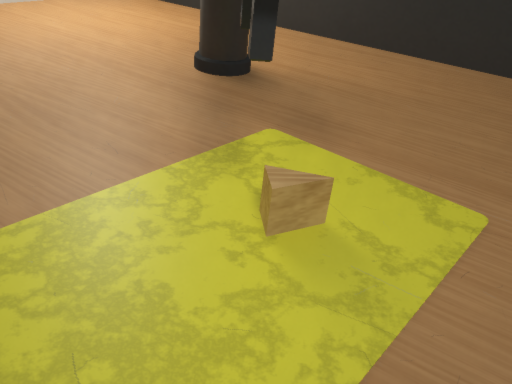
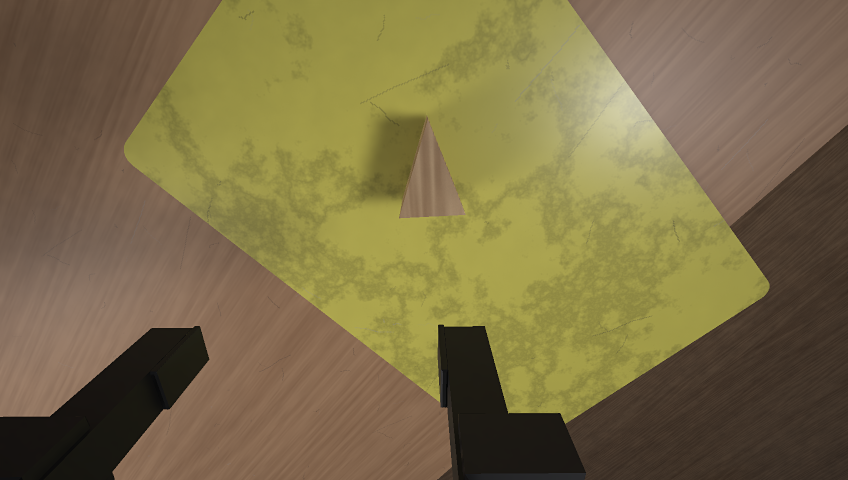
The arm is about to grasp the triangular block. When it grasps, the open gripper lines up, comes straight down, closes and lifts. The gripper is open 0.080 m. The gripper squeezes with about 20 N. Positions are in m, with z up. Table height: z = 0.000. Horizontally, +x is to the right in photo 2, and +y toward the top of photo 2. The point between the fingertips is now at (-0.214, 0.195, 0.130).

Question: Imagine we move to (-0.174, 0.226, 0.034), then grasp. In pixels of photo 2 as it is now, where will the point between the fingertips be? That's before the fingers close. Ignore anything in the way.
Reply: (431, 187)

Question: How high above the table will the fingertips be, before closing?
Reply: 0.034 m

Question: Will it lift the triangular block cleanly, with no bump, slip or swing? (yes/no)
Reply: yes
